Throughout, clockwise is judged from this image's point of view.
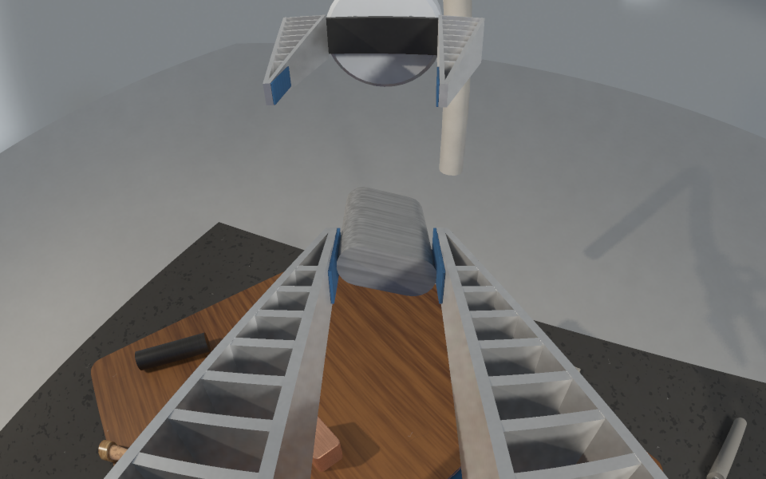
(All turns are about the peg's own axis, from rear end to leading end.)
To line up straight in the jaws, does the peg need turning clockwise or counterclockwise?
Counterclockwise

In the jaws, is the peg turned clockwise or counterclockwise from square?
Clockwise
